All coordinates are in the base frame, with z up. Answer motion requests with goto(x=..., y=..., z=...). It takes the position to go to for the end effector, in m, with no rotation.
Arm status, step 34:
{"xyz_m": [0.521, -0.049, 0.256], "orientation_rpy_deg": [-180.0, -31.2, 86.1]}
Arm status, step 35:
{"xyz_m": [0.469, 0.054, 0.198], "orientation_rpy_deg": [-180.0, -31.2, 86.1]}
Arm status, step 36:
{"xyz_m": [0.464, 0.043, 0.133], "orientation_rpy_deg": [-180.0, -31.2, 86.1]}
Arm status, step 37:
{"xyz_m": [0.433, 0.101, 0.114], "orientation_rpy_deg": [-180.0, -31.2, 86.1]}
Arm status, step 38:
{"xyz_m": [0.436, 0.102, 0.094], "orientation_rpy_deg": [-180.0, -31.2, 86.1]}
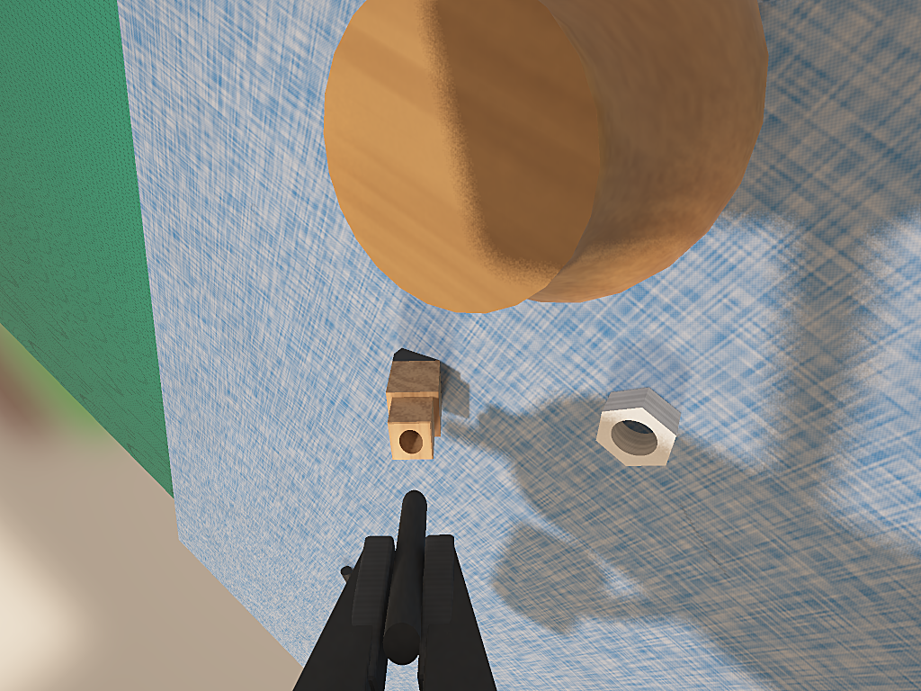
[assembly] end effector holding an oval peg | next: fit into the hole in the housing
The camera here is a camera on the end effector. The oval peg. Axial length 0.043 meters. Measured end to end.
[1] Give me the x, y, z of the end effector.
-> [0.436, 0.102, 0.094]

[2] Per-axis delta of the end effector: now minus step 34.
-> [-0.085, 0.151, -0.162]

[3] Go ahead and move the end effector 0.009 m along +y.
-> goto(x=0.436, y=0.111, z=0.094)
